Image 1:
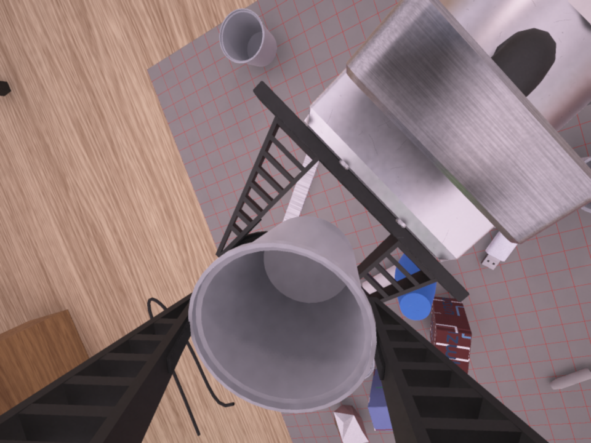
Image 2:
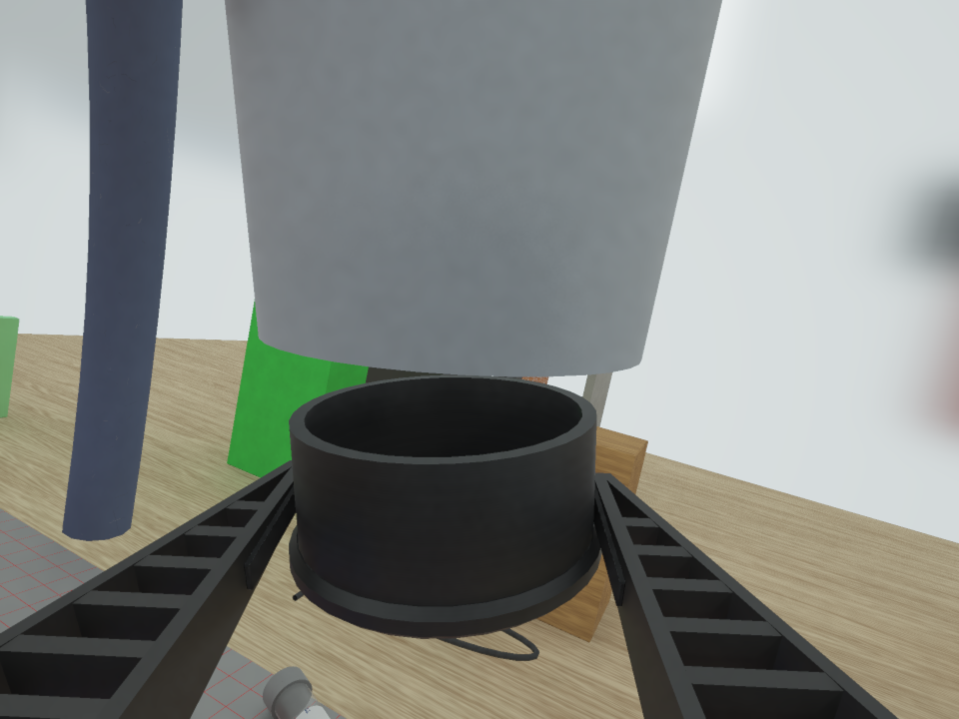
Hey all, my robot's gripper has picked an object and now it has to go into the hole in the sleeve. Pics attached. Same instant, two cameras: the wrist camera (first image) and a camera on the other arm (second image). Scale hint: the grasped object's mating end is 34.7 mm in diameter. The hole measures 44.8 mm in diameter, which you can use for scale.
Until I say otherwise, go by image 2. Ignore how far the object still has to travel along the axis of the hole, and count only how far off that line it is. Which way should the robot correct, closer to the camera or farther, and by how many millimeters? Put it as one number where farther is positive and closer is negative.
+36.3 mm

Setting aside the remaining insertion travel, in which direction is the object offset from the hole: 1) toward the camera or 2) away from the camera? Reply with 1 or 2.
1

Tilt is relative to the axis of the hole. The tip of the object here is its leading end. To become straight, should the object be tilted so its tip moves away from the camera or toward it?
It should be tilted so its tip moves away from the camera.

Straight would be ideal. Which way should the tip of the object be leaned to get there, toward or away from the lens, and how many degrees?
Away from the lens, 2°

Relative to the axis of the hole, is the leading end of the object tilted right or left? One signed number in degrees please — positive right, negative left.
-5

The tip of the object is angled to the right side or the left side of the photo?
It is angled to the left side.
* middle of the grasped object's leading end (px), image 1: (307, 261)
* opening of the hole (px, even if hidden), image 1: (260, 302)
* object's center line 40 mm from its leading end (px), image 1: (283, 320)
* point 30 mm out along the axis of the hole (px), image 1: (243, 346)
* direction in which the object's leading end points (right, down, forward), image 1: [0.19, -0.27, 0.94]
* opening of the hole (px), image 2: (445, 407)
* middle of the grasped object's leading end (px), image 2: (453, 340)
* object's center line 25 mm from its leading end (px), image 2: (471, 60)
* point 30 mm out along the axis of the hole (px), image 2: (441, 221)
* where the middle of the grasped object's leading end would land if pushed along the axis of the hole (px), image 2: (456, 507)
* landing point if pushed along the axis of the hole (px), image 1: (310, 244)
